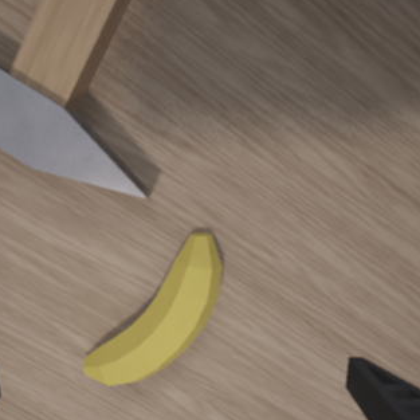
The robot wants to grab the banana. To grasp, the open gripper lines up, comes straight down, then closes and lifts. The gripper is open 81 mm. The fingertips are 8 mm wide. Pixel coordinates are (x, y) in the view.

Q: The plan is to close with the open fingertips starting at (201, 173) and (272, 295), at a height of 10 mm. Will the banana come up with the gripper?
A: No
